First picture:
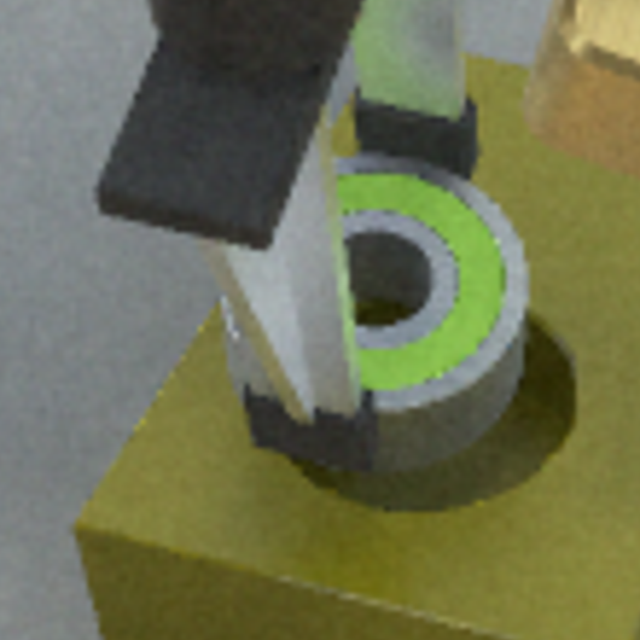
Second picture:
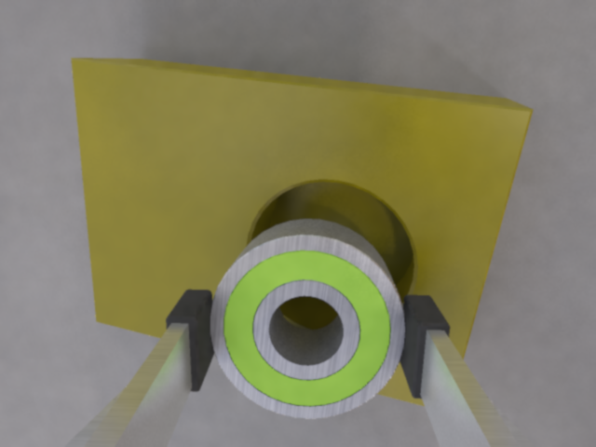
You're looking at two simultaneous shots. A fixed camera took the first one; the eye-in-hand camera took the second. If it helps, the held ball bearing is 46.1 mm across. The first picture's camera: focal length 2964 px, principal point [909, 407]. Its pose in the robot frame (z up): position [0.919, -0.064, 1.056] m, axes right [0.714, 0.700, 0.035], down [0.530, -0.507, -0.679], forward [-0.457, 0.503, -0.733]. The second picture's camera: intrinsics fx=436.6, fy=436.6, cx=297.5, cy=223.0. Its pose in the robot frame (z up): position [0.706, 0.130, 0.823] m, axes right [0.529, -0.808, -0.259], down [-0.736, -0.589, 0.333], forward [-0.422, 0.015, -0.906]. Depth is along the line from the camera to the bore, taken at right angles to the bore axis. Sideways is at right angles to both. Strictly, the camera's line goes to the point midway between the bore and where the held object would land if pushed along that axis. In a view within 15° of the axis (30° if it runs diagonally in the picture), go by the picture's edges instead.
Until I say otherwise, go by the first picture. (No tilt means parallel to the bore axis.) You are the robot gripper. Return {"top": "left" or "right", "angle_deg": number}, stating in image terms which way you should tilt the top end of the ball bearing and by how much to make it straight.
{"top": "left", "angle_deg": 4}
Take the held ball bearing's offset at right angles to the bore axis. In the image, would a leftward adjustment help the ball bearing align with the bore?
No
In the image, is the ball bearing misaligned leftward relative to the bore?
Yes
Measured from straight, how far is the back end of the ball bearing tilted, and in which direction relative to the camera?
13°, toward the camera
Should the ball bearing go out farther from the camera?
No
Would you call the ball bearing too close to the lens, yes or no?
No
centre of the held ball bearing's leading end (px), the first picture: [376, 344]
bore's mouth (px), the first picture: [427, 395]
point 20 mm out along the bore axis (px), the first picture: [416, 305]
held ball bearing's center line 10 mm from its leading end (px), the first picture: [375, 311]
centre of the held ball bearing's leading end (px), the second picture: [309, 300]
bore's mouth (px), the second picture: [327, 264]
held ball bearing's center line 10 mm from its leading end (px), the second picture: [308, 315]
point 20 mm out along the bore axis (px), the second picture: [311, 299]
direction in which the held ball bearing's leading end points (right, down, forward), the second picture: [0.07, -0.20, 0.98]
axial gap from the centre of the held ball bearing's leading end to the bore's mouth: 5.6 mm
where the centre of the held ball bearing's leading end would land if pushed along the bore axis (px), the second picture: [314, 290]
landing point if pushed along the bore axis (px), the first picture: [379, 369]
